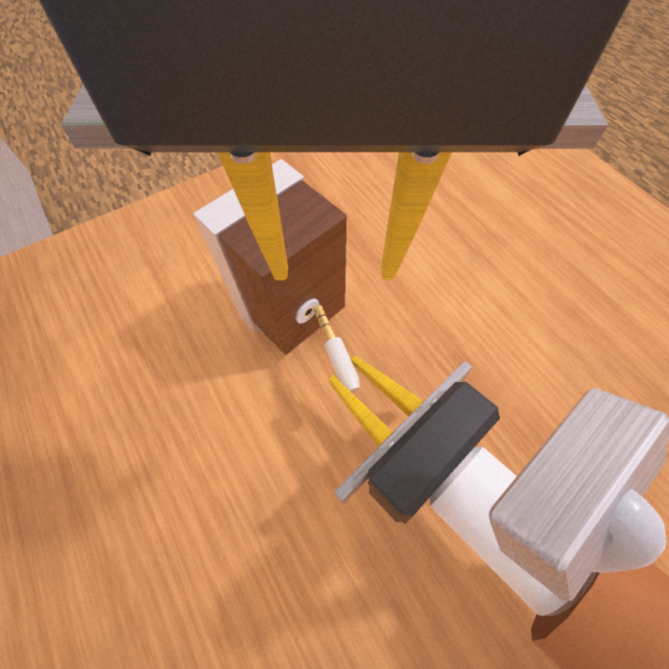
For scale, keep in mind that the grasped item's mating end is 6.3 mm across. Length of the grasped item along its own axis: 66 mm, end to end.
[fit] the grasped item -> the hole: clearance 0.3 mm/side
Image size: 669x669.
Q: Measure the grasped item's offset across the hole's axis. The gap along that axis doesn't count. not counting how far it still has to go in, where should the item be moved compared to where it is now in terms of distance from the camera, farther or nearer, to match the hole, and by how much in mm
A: nearer, 2.6 mm

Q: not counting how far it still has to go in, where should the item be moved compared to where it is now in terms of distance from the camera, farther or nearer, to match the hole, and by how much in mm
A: nearer, 2.6 mm

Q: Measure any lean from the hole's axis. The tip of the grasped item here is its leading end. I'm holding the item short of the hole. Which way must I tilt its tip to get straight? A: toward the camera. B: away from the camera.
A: A

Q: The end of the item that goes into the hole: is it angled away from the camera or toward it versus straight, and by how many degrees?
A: Away from the camera, 9°

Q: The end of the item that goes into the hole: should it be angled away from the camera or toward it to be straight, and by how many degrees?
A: Toward the camera, 9°

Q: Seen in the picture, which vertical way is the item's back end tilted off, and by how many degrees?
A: Down, 20°

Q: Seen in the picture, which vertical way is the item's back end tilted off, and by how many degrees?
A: Down, 20°

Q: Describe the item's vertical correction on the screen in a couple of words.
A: Move it down

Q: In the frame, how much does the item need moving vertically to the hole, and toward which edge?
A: 6.6 mm, toward the bottom edge
